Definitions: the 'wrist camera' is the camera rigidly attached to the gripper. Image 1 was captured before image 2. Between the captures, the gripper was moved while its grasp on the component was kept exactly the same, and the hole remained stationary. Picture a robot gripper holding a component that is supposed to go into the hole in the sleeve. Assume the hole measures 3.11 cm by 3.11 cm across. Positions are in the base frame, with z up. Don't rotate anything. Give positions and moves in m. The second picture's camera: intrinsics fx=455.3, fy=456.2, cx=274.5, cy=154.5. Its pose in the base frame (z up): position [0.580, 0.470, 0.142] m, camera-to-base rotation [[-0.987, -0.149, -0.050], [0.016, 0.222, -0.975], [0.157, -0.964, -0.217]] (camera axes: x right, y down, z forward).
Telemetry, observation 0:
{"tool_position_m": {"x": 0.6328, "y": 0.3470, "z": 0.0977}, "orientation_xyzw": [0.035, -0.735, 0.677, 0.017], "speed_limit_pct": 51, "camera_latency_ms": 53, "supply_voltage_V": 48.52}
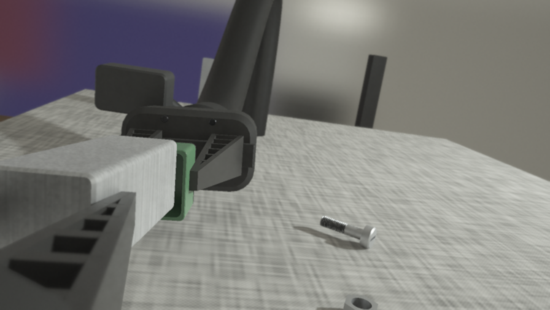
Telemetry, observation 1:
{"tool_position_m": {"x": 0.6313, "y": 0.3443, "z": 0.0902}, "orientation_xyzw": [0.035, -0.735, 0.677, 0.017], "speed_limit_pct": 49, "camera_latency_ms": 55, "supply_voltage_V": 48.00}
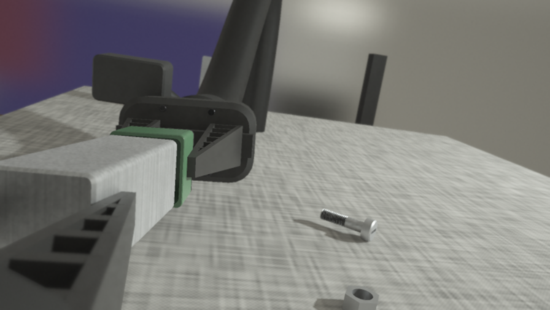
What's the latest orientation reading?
[0.035, -0.735, 0.677, 0.017]
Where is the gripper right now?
{"x": 0.6313, "y": 0.3443, "z": 0.0902}
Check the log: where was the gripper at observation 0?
{"x": 0.6328, "y": 0.3470, "z": 0.0977}
